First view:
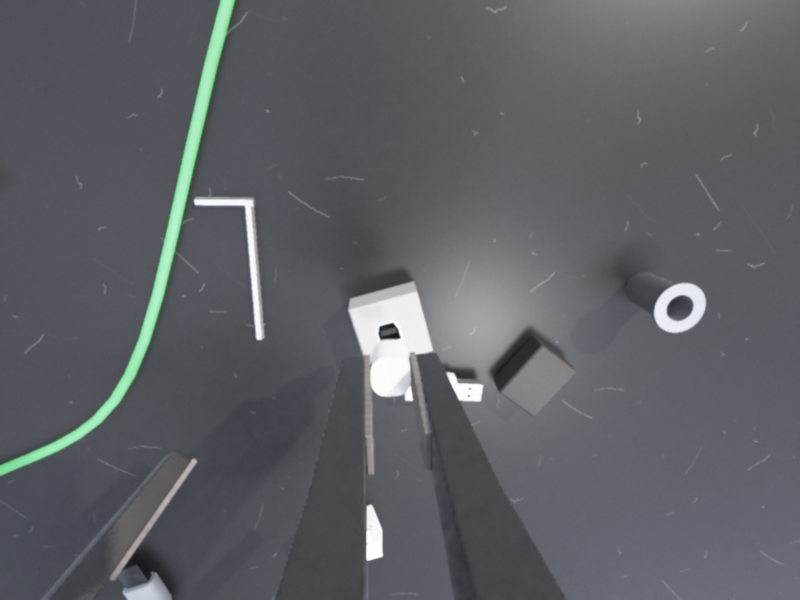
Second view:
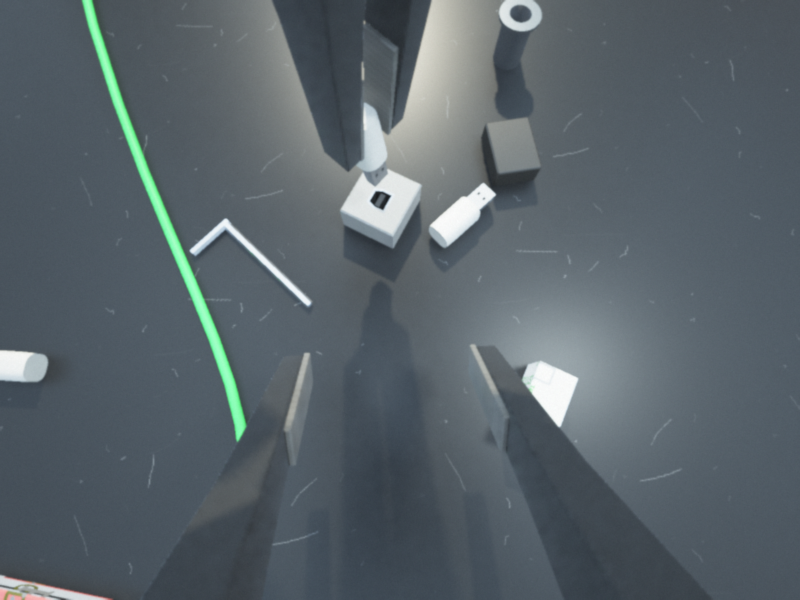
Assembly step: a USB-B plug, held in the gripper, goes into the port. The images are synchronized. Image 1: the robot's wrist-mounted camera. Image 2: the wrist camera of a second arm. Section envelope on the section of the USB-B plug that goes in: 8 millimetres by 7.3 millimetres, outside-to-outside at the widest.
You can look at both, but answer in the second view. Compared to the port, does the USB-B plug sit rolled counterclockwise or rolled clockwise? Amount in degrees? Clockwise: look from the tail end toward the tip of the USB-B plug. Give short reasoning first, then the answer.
Across its tip, its midline runs from (369, 183) to (382, 169)
Matched to the port, that would run from (370, 184) to (380, 168)
So it's rolled about 14° clockwise
Answer: clockwise, 14°

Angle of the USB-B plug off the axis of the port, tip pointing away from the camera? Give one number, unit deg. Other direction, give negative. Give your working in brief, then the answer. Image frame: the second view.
If it were straight, the USB-B plug would be seen about 30° from end-on
It's seen about 37° from end-on
Its tail end leans 37 - 30 = 7° away from the camera, so its tip points towards the camera
Answer: -7

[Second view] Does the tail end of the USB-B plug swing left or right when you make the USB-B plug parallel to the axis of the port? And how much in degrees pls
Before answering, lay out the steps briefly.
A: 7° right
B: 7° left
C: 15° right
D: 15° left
Tip at (375, 176)
20 mm back along its center line: (365, 143)
If it were straight, that would be at (372, 148)
The difference has a component of 6.8 px left
At about 2.74 px/mm, that's 6.8 / 2.74 = 2.5 mm
Its tail end leans asin(2.5 / 20) = 7° that way, so its tip points right
Answer: A

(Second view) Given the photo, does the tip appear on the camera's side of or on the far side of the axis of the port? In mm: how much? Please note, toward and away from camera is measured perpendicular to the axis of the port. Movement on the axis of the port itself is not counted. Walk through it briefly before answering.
The second view: tip at (375, 176), port at (379, 199)
The first view: tip at (389, 348), port at (388, 332)
Let g be the gap along the axis, d the offset away from the second view's camera, and s the offset to the right in the second view
s ≈ -1.1 mm
In the second view it looks 9.3 mm out along the axis: 0.45 g + 0.89 d + 0.01 s = 9.3
In the first view it looks 5.8 mm out along the axis: 0.37 g - 0.64 d + 0.67 s = 5.8
Solving: g = 19.1 mm, d = 0.8 mm
Answer: far side, 0.8 mm
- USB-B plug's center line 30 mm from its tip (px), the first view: (390, 373)
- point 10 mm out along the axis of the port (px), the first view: (389, 342)
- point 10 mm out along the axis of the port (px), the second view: (379, 188)
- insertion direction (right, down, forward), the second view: [-0.01, 0.24, 0.97]
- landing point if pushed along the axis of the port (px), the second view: (377, 197)
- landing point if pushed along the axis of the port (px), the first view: (388, 329)

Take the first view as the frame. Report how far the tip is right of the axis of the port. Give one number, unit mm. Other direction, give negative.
-0.1

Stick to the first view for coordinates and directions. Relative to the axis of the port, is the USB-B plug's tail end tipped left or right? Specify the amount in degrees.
0°
